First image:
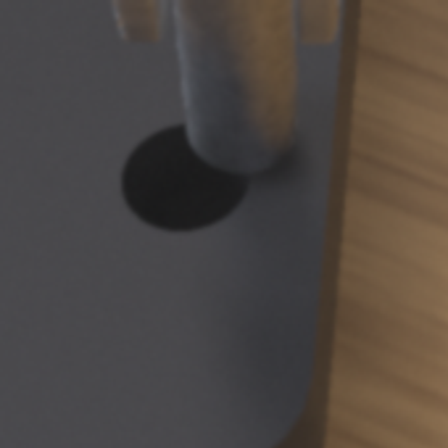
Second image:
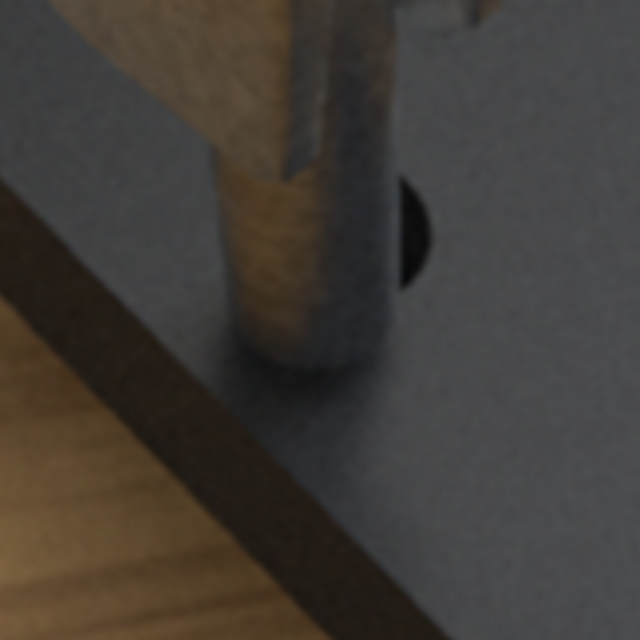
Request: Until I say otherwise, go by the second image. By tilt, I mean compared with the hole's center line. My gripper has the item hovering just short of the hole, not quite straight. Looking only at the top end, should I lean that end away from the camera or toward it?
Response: Away from the camera.
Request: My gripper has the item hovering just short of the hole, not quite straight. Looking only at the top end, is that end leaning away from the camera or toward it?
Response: Toward the camera.
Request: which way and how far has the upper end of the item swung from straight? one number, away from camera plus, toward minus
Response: -3°
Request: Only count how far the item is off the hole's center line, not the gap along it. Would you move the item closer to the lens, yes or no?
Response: No
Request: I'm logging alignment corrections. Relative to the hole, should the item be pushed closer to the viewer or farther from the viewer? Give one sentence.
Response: It should be pushed farther from the viewer.
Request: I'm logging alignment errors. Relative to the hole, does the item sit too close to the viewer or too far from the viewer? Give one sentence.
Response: It sits too close to the viewer.
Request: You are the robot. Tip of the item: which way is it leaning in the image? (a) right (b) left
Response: a
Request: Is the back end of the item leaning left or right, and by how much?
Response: Left, 5°
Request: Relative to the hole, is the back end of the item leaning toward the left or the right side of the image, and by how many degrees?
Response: Toward the left side, 5 degrees
